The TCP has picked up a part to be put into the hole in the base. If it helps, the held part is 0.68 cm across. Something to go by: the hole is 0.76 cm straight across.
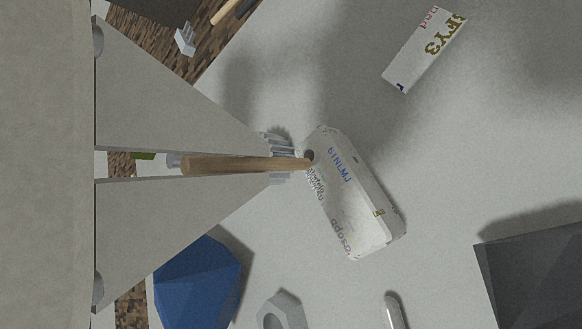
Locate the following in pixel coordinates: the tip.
(306, 164)

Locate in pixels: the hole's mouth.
(308, 155)

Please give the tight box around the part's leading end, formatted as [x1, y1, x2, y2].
[301, 157, 311, 170]

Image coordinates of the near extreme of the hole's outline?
(314, 156)

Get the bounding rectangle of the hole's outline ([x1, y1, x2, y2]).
[303, 149, 314, 162]

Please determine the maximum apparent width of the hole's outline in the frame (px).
13 px

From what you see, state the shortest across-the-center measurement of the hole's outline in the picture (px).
11 px

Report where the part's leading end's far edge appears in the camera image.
(301, 163)

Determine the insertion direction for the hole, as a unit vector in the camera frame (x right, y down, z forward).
[0.67, 0.04, 0.74]

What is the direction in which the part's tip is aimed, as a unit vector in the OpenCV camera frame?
[0.64, -0.01, 0.77]

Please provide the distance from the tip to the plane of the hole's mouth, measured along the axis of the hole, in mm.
2.4 mm

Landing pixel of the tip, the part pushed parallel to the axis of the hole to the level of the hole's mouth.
(308, 164)

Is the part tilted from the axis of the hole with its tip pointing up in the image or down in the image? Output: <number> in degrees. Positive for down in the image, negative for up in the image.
-2

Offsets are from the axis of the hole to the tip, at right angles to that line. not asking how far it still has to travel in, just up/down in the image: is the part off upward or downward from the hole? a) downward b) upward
a

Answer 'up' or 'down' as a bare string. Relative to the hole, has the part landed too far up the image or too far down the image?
down

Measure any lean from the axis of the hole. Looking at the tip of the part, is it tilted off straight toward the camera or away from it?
Away

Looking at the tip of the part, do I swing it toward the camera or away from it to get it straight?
Toward
